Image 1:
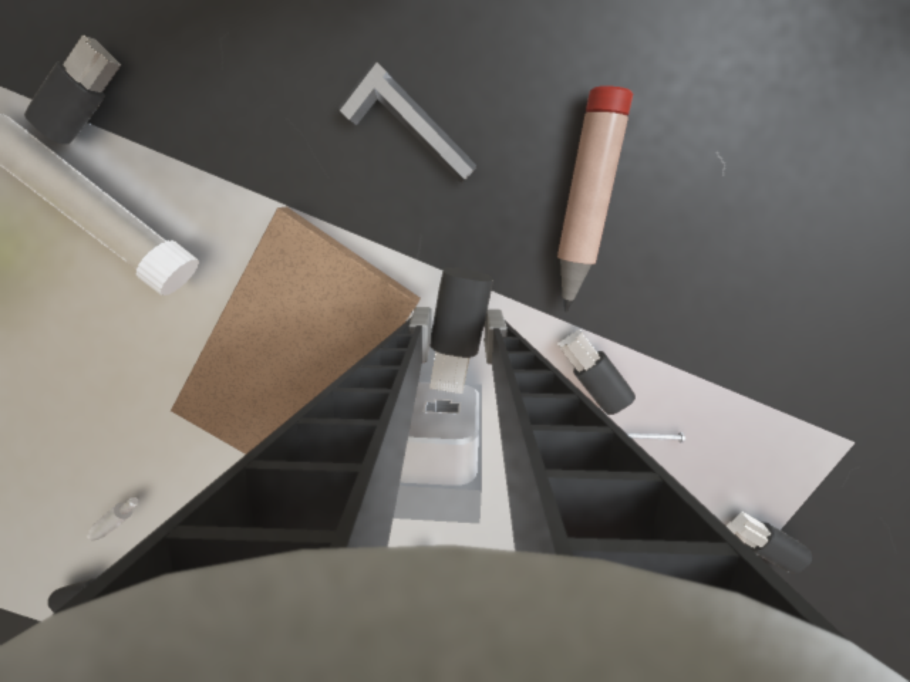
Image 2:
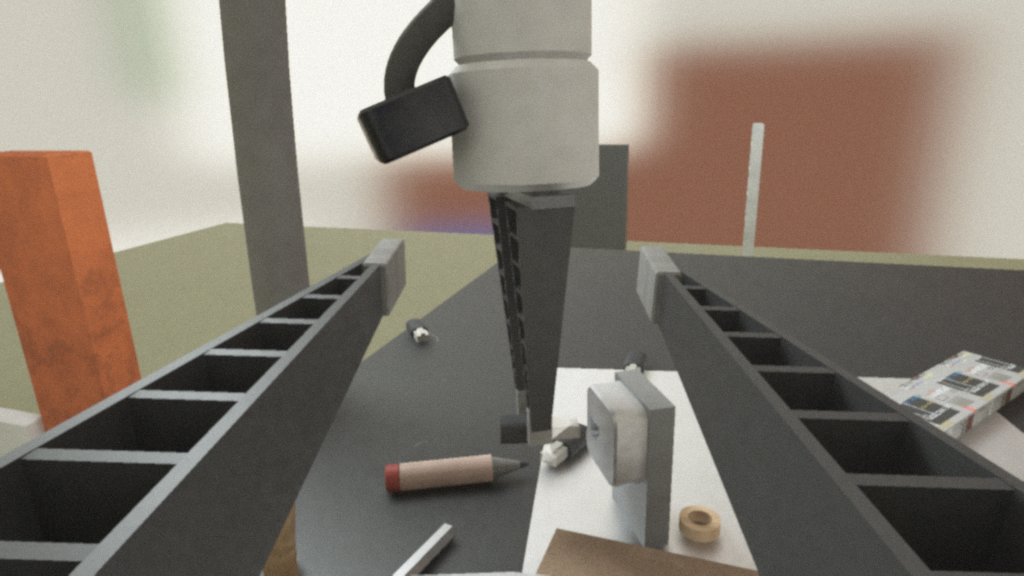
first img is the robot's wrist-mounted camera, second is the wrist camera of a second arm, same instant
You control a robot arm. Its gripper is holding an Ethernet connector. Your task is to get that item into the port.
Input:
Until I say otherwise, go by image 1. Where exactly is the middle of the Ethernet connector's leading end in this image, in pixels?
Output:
(446, 387)
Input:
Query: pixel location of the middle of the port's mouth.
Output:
(442, 407)
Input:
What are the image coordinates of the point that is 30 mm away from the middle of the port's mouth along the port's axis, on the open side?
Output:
(443, 329)
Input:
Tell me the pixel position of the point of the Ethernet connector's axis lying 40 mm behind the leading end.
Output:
(467, 278)
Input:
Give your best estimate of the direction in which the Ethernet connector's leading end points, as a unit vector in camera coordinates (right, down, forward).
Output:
[-0.17, 0.91, 0.38]
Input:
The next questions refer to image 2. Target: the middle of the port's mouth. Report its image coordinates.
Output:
(594, 428)
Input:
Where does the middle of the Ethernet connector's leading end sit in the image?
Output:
(577, 426)
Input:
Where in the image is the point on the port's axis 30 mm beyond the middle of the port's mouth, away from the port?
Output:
(540, 436)
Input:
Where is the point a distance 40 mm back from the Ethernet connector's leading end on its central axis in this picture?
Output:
(502, 429)
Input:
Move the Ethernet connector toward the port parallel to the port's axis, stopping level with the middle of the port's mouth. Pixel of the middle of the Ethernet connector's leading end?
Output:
(593, 424)
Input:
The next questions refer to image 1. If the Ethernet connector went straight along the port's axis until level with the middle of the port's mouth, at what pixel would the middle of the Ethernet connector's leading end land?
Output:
(445, 409)
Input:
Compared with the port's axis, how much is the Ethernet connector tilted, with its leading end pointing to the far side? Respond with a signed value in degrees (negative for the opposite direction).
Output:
2.6
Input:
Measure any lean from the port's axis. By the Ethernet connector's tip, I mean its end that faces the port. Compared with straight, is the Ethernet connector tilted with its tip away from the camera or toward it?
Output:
It's tilted with its tip away from the camera.
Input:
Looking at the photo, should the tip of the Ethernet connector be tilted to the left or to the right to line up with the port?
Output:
To the right.
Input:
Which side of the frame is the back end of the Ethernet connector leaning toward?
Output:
Right
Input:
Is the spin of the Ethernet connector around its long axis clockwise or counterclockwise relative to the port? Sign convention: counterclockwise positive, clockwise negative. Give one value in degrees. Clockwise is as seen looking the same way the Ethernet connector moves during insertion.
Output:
2.3
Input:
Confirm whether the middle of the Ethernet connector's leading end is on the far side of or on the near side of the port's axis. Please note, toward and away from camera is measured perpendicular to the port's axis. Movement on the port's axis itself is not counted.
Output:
Near side
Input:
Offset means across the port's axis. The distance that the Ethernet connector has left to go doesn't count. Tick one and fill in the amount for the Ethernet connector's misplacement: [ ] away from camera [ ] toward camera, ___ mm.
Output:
Toward camera, 1.4 mm
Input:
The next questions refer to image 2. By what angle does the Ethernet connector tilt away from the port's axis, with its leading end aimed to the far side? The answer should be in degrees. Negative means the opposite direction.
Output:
-6.5
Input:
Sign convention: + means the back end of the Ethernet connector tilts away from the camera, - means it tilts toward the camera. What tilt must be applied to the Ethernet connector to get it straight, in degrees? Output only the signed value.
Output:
-6.5
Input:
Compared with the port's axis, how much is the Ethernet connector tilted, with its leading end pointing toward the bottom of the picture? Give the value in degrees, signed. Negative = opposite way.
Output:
6.1
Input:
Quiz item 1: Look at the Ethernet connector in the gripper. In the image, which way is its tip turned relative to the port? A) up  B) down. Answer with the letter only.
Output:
B
